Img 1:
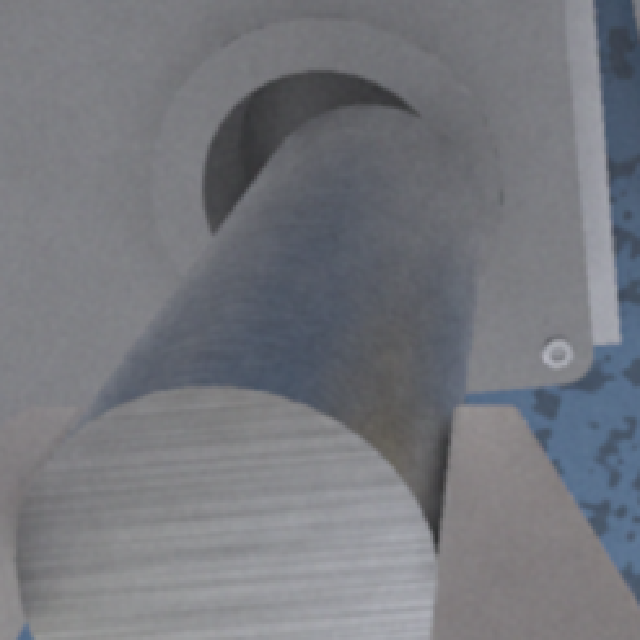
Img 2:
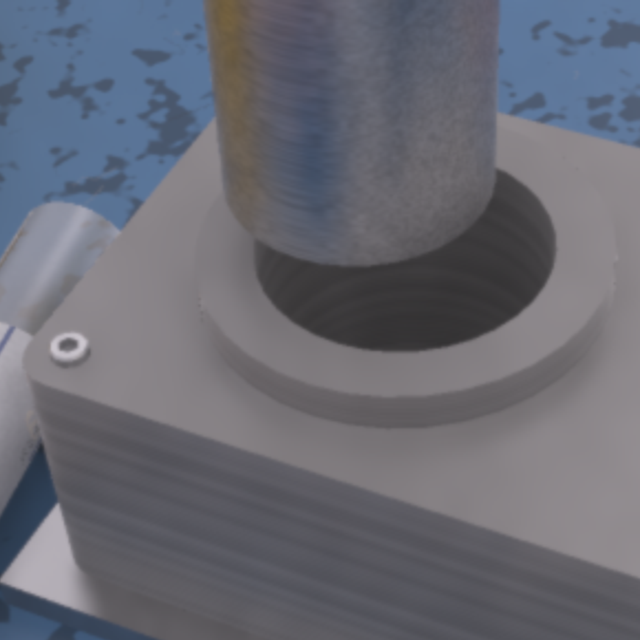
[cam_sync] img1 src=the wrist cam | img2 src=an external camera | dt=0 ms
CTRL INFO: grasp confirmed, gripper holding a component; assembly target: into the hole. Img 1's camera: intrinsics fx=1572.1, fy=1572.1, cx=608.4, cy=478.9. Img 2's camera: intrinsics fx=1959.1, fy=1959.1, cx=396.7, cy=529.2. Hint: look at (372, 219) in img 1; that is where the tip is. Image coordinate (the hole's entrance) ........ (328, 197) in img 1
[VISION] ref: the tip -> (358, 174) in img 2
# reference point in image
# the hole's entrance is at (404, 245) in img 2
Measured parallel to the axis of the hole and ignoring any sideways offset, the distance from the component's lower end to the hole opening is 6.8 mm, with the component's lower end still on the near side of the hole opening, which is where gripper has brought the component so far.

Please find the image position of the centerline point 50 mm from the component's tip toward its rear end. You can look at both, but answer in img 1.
(328, 333)
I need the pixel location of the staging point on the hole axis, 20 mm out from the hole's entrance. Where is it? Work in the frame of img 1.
(311, 231)
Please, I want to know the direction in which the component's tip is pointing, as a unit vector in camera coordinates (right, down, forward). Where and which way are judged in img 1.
[-0.04, -0.40, 0.92]
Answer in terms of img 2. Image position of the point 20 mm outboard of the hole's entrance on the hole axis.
(397, 107)
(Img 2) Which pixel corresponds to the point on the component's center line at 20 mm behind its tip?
(352, 29)
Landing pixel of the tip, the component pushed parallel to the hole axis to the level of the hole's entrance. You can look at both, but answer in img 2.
(362, 219)
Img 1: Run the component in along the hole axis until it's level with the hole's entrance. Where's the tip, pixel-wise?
(376, 208)
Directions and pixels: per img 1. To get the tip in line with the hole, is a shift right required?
No
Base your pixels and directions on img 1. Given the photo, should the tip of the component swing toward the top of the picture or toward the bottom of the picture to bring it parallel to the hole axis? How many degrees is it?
Down, 1 degree
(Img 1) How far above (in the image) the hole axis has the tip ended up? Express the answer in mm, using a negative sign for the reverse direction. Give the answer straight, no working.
-2
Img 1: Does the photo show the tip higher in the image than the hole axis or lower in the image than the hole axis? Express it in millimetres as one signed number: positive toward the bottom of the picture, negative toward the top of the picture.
2
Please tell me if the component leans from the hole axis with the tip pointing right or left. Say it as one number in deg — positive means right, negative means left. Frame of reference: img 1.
1
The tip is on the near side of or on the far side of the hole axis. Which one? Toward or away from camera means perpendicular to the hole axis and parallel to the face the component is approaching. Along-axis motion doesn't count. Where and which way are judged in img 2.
Far side
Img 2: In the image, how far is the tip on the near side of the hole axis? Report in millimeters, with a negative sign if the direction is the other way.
-5
